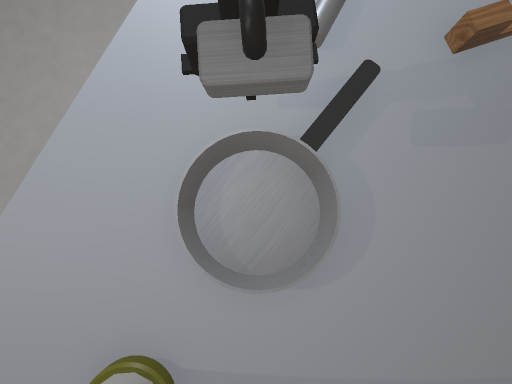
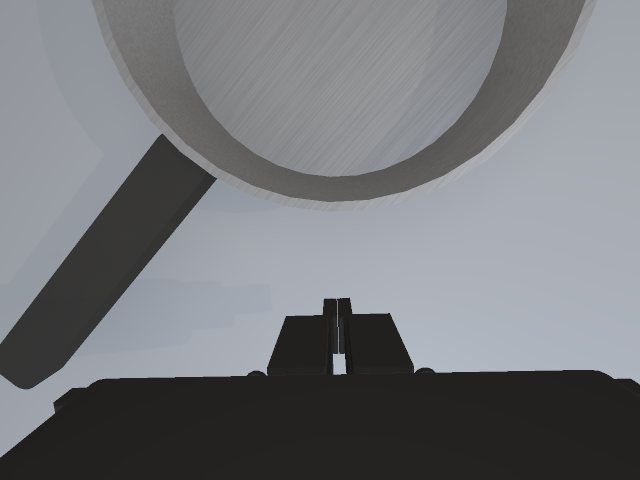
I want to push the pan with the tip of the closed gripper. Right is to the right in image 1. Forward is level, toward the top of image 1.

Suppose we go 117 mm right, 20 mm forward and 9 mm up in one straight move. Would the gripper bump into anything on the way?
No
